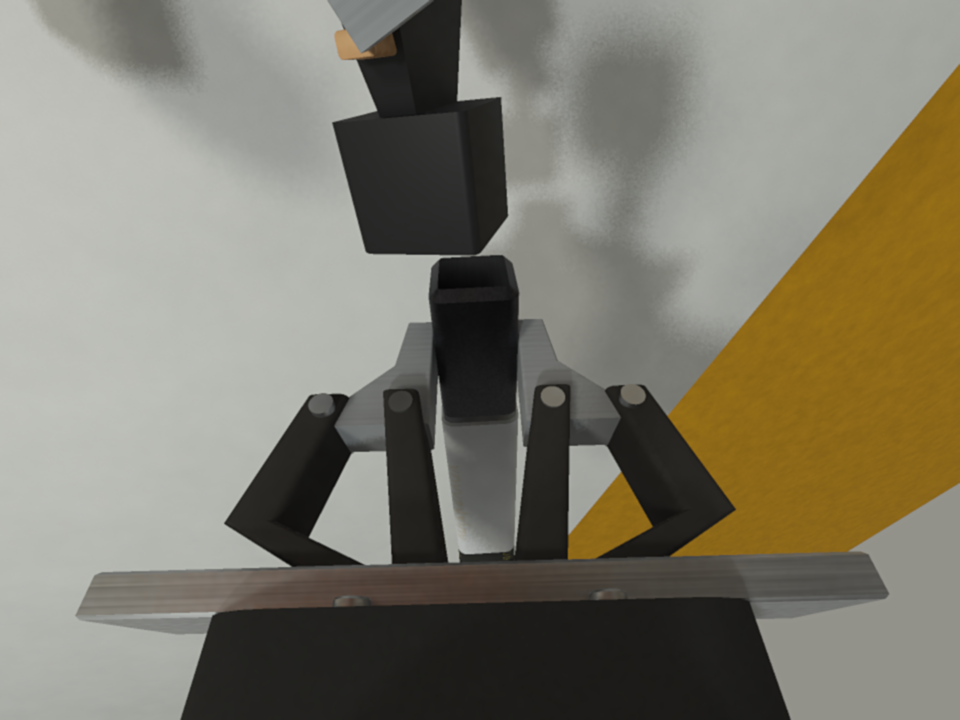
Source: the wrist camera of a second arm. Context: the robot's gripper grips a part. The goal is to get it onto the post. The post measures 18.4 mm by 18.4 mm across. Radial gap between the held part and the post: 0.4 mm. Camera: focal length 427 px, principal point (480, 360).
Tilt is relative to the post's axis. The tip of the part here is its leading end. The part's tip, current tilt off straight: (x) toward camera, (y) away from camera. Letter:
x

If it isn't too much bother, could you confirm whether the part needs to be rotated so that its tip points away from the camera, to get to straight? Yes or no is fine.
Yes

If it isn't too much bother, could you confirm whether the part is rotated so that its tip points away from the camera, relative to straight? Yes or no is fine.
No

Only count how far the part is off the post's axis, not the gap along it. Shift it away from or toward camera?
Toward

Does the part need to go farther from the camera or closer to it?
Closer to the camera, by 4.7 mm.

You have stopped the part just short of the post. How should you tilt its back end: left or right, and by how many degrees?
Right, 3.3°

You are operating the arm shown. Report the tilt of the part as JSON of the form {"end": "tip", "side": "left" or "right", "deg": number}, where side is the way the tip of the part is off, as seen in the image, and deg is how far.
{"end": "tip", "side": "right", "deg": 3.3}

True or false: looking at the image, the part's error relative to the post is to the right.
False
